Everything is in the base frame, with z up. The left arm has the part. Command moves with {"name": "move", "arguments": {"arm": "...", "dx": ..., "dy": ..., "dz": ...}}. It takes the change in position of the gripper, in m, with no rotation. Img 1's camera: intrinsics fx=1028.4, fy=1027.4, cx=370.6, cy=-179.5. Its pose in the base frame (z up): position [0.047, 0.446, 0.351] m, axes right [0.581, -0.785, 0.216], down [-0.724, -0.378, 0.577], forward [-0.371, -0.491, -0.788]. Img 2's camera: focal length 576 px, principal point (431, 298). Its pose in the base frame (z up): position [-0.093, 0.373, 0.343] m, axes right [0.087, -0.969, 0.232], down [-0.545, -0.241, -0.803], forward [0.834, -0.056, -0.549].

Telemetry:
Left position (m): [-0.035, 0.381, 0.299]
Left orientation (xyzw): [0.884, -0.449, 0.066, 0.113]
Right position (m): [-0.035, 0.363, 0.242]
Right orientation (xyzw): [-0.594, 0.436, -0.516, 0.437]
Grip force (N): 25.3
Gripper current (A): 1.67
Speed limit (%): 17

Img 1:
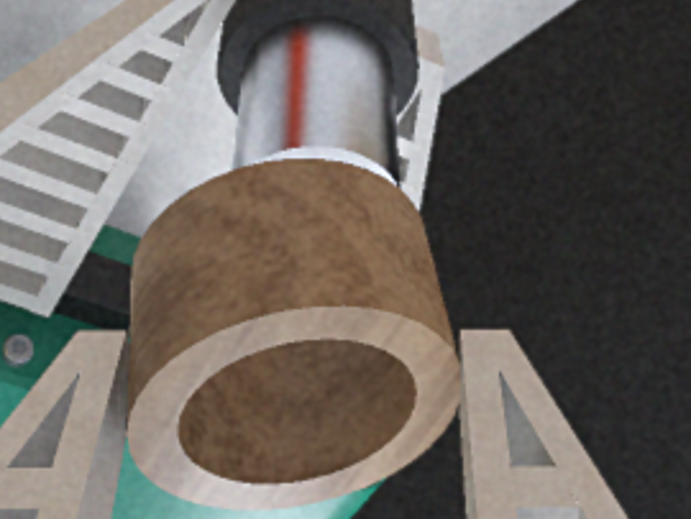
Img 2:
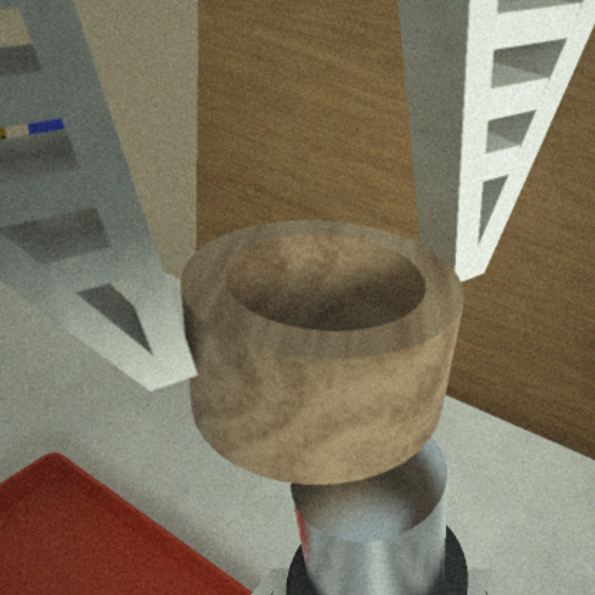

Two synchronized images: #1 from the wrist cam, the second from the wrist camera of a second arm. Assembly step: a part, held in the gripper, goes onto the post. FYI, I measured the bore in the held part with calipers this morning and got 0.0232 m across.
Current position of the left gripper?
[-0.035, 0.381, 0.299]
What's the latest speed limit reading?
17%
